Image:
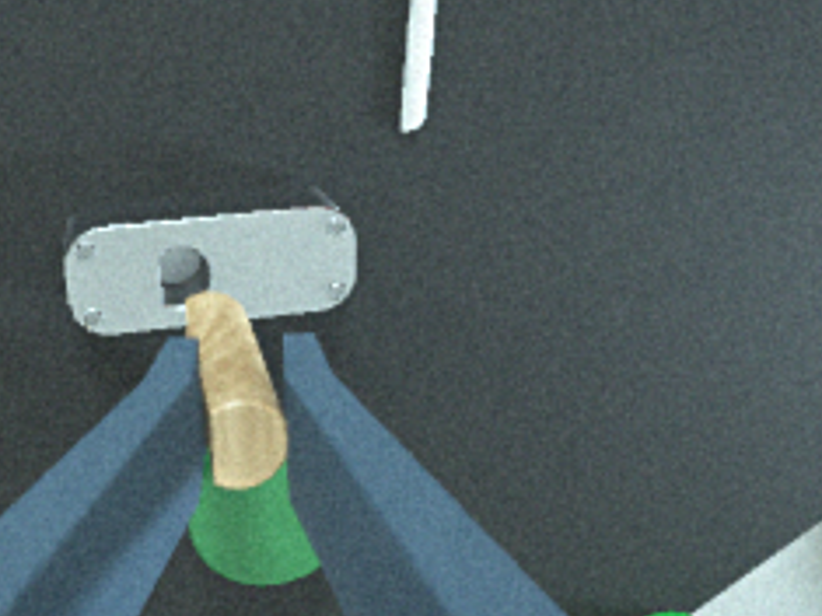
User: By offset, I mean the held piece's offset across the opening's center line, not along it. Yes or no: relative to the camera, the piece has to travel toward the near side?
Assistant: No

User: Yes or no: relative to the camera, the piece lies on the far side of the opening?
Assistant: No

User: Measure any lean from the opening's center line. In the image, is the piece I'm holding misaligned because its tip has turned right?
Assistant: Yes

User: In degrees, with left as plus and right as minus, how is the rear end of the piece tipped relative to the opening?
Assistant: +2°

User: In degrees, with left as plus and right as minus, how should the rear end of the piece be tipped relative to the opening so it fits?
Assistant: -2°
